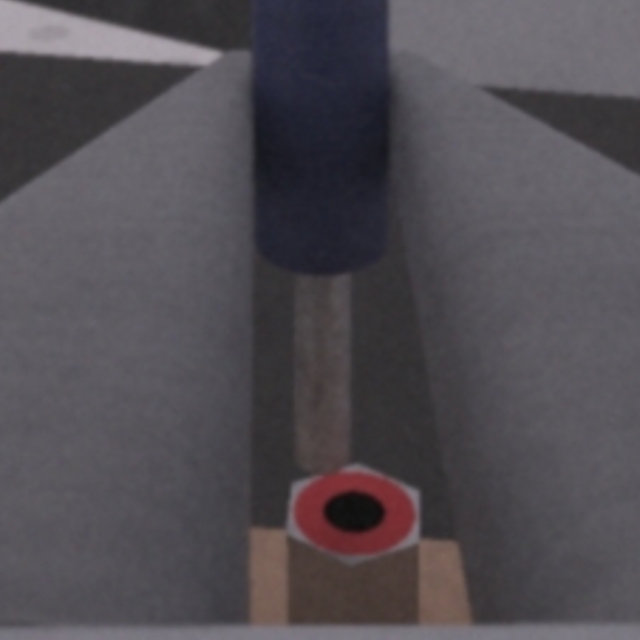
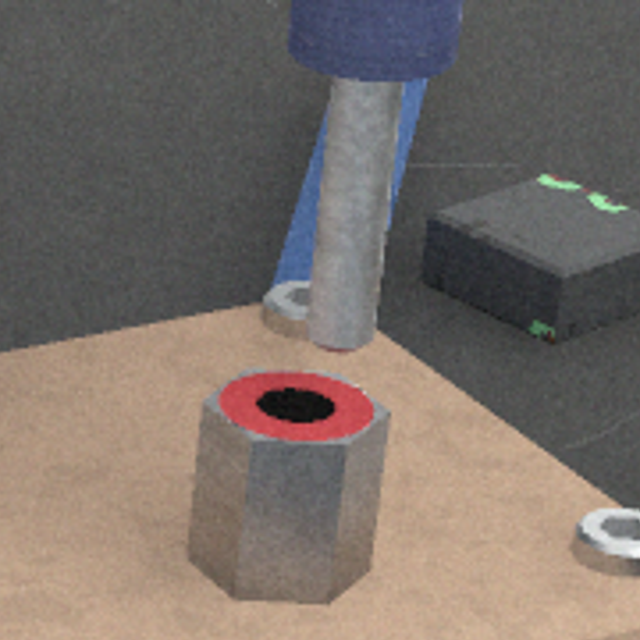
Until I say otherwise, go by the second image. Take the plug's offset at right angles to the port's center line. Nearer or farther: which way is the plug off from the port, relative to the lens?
Farther

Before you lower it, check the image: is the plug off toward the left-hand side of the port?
No

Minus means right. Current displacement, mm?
-2.0 mm

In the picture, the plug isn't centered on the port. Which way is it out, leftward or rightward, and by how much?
Rightward, 2.0 mm
